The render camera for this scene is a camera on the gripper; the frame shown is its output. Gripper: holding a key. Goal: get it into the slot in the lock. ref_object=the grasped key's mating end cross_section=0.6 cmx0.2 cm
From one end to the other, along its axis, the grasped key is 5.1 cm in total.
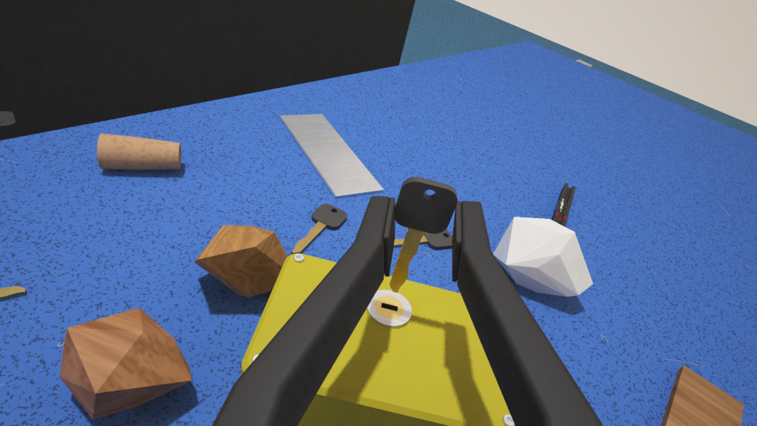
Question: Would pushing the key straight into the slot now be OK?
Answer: Yes. It's lined up and straight, so slide it straight in.

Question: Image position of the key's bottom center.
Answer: (395, 290)

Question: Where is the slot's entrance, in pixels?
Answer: (389, 307)

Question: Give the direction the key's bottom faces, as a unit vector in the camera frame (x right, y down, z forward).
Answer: [-0.22, 0.78, 0.59]

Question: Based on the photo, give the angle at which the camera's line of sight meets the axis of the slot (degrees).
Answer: 43

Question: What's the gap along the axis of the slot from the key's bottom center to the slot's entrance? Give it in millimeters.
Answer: 9.8 mm

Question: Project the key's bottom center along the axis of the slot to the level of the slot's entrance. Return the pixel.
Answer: (389, 307)
